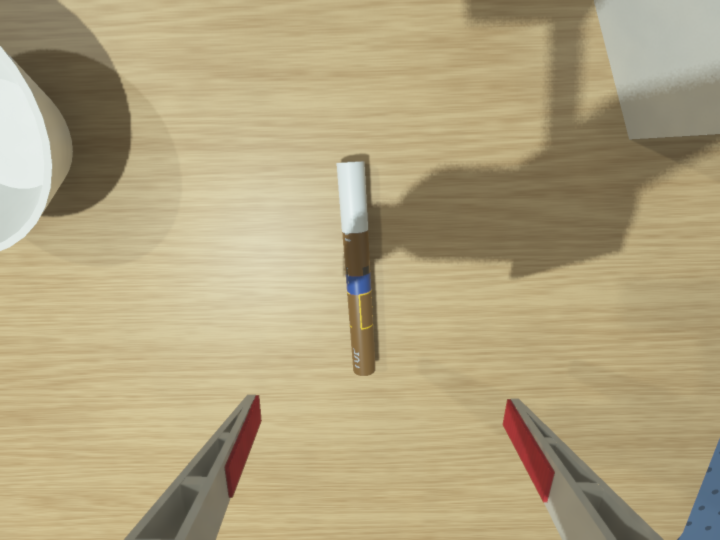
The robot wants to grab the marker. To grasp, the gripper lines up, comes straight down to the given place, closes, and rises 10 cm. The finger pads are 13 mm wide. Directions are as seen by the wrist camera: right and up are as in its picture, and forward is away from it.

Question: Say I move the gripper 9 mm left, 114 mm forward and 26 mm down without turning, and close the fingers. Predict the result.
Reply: The fingers miss it, and close on air.

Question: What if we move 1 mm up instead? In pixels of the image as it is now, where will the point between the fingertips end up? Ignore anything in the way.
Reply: [382, 406]

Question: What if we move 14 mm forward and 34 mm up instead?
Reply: [380, 320]

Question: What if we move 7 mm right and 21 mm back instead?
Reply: [408, 434]

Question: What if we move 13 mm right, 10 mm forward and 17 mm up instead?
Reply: [411, 360]

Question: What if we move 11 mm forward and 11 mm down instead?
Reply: [381, 426]

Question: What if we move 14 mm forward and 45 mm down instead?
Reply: [380, 498]

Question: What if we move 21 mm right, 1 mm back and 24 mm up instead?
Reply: [434, 350]
